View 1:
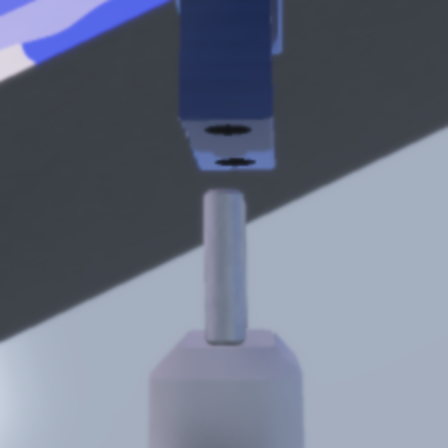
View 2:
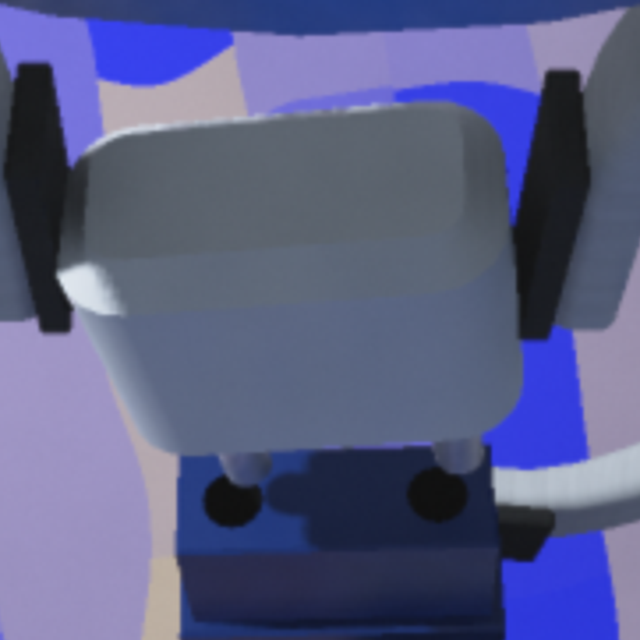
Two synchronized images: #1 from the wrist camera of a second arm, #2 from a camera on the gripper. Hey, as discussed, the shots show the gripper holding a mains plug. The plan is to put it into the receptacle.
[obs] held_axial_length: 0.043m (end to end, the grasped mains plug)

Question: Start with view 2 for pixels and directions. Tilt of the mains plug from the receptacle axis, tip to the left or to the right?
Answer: right

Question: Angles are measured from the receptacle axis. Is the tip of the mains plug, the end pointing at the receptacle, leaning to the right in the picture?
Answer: Yes
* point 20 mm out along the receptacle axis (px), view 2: (326, 394)

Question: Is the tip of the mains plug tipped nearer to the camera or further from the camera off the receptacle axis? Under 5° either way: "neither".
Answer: neither

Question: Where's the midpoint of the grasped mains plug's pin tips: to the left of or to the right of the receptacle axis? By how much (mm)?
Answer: right, 1.9 mm

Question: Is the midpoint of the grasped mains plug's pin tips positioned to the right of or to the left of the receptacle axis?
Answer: right
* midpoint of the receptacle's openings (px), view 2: (334, 497)
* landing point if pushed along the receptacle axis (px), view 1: (226, 144)
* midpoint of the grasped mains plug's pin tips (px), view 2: (353, 460)
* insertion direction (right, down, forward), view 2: [0.06, 0.52, 0.85]
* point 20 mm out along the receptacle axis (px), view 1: (233, 317)
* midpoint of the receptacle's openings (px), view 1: (231, 147)
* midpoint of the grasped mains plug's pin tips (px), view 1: (226, 195)
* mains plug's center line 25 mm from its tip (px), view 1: (229, 421)

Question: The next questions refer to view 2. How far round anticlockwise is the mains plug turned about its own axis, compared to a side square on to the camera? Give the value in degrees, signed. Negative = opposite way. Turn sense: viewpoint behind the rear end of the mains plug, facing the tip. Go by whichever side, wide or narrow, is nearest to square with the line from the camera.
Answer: -14
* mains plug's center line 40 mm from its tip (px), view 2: (279, 209)
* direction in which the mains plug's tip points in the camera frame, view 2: [0.16, 0.51, 0.84]
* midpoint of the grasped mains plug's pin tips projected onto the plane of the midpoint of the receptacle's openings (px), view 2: (355, 490)

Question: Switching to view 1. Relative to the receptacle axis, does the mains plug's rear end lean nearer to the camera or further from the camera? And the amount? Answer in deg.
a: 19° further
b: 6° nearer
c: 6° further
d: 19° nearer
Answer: c

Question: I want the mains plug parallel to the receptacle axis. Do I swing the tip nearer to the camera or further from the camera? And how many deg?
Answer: further, 6°
